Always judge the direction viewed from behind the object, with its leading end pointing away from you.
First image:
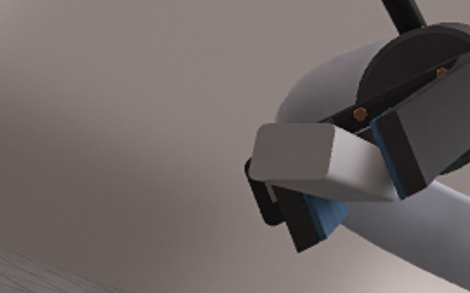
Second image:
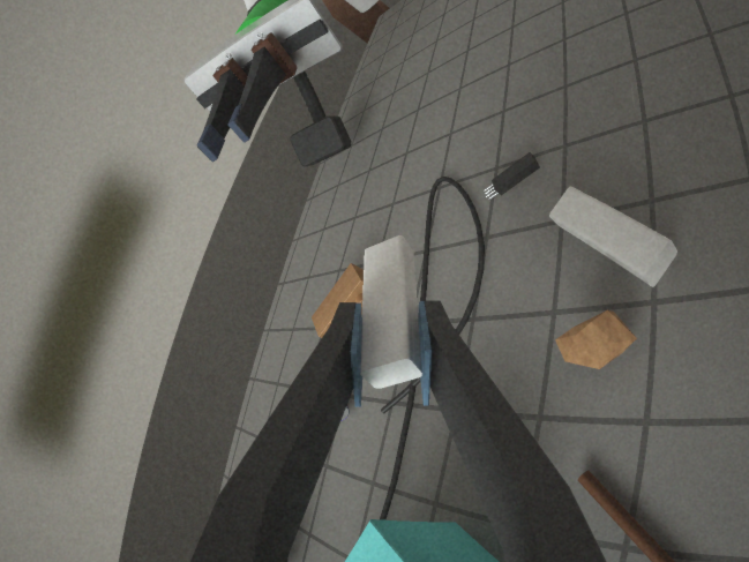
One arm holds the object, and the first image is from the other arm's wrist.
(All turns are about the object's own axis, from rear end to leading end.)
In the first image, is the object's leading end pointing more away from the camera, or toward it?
Toward
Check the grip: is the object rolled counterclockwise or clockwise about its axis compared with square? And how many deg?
Counterclockwise, 27°
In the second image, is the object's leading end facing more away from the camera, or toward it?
Away
